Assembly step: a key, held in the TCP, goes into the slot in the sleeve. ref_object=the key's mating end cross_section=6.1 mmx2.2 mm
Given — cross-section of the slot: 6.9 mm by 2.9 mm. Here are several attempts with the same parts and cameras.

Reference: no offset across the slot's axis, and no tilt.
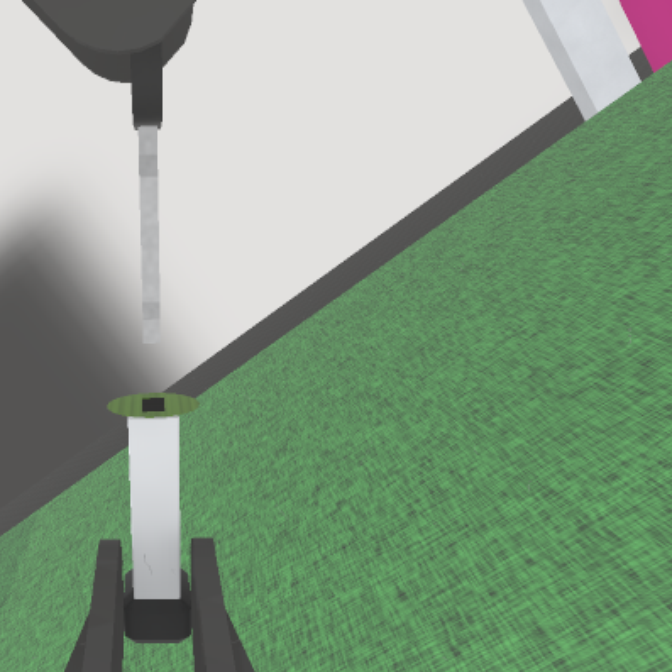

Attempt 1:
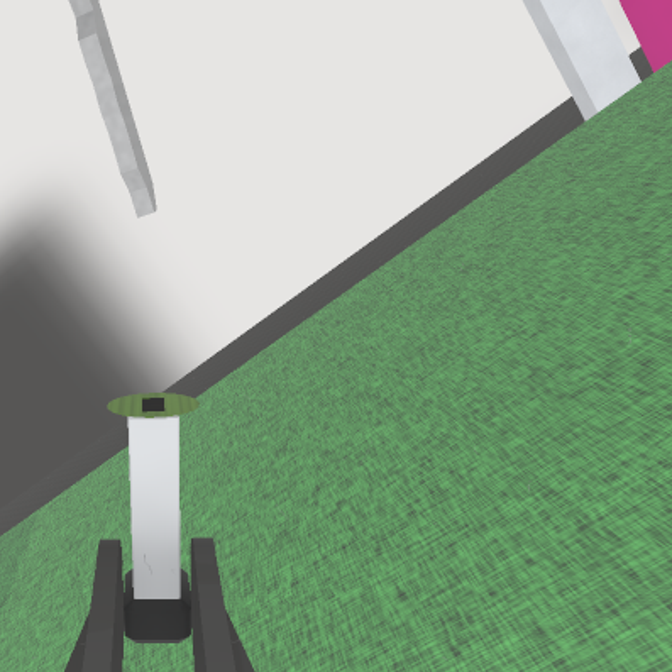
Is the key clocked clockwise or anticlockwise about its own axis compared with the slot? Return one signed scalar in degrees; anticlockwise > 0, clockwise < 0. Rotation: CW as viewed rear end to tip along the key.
-12
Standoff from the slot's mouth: 0.0238 m

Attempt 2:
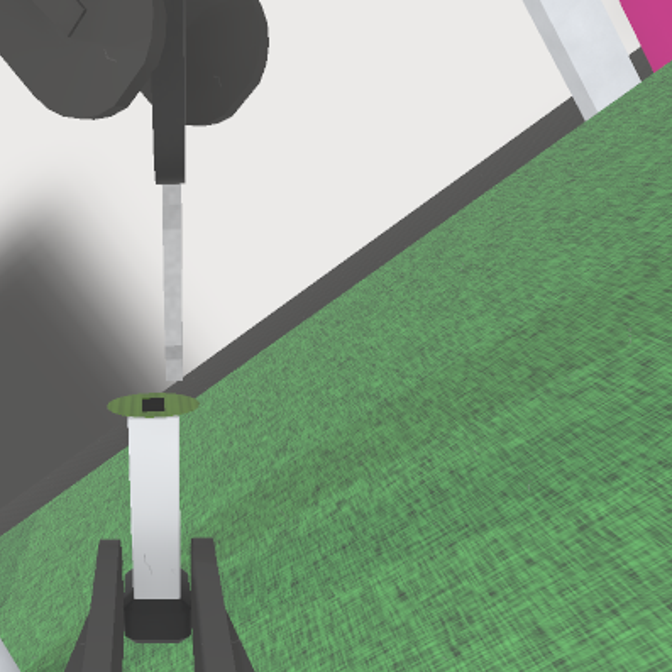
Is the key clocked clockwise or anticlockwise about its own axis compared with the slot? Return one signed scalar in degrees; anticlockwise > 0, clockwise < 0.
-3
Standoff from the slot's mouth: 0.0030 m

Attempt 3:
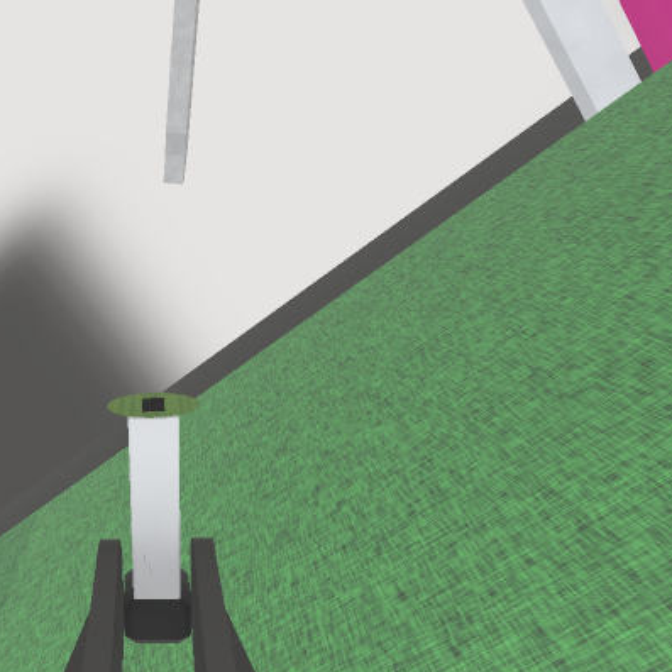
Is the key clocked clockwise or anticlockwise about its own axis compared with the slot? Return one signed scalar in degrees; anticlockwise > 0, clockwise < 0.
-6
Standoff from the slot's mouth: 0.0273 m

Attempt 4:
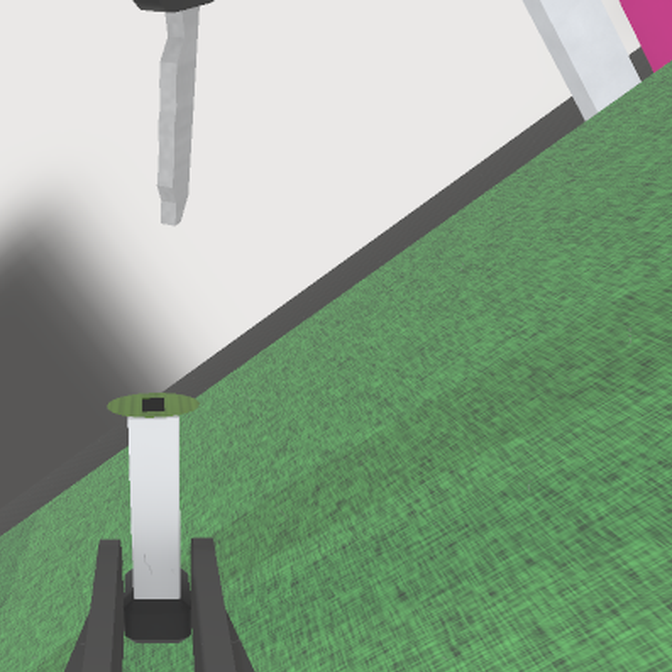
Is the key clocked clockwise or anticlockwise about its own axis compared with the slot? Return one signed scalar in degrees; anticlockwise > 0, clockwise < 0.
-25
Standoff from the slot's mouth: 0.0221 m

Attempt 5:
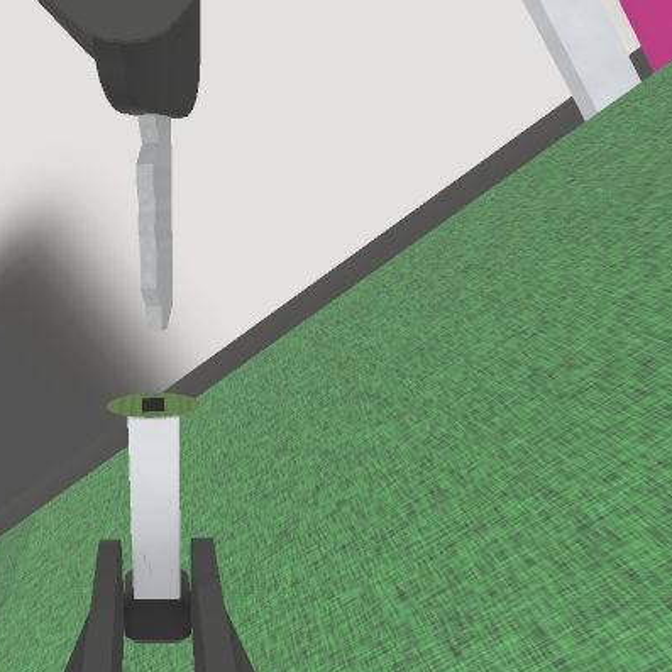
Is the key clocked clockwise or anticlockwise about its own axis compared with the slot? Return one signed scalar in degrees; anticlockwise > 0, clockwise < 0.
-23
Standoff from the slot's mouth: 0.0096 m

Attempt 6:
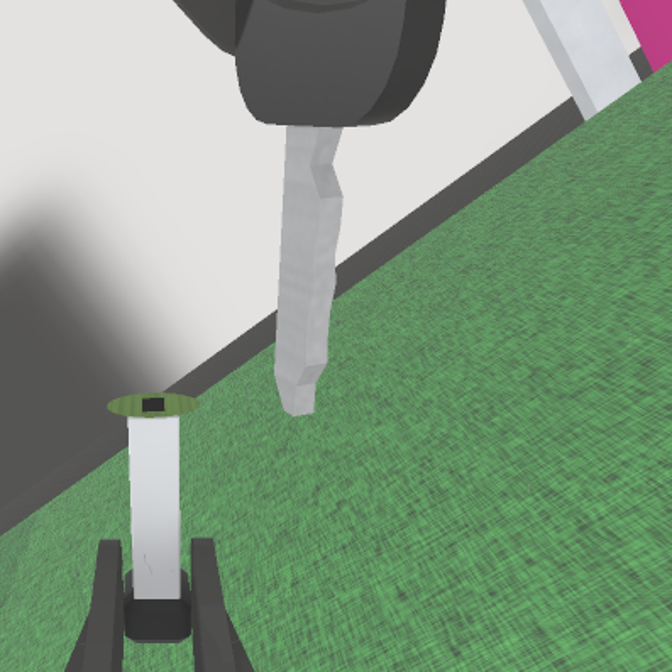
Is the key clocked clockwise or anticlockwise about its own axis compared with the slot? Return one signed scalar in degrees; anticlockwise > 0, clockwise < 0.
21
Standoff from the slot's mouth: 0.0065 m

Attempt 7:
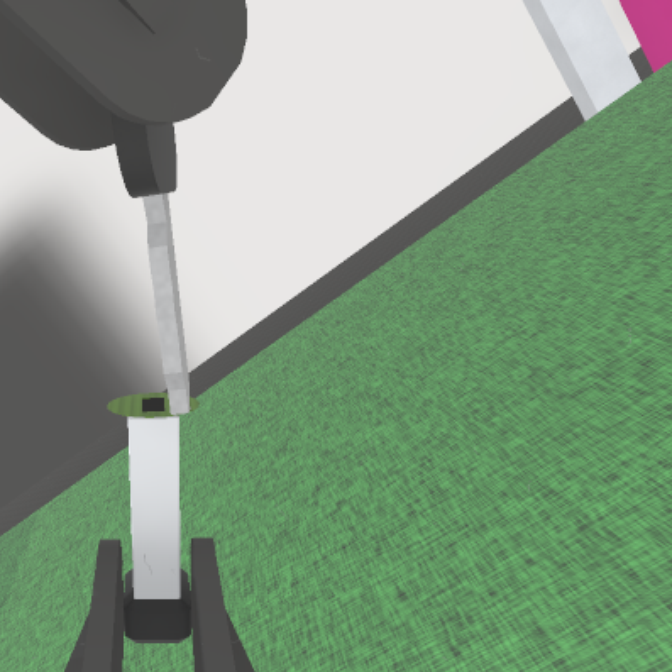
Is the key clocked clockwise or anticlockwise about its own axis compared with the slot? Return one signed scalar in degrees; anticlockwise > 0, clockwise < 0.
-8
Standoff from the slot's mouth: 0.0012 m
